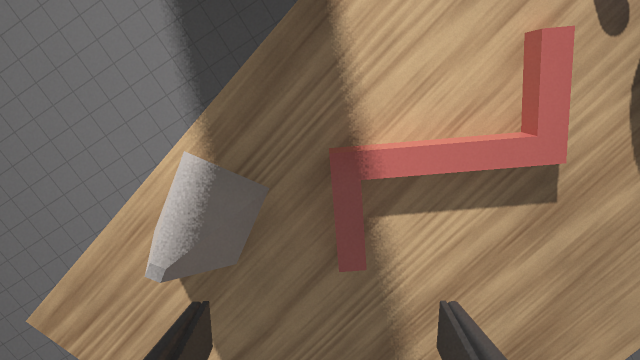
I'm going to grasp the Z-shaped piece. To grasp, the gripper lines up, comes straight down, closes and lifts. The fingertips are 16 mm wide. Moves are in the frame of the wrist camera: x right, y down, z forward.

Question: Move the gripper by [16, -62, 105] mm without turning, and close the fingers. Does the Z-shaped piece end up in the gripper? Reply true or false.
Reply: false

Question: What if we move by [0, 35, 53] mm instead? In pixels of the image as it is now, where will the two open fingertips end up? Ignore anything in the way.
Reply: [245, 359] and [400, 359]

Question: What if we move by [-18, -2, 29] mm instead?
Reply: [183, 289] and [364, 289]

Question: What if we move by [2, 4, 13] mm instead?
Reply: [227, 322] and [430, 322]

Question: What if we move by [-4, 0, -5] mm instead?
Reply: [193, 330] and [429, 330]

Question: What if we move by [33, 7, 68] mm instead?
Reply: [322, 285] and [465, 285]
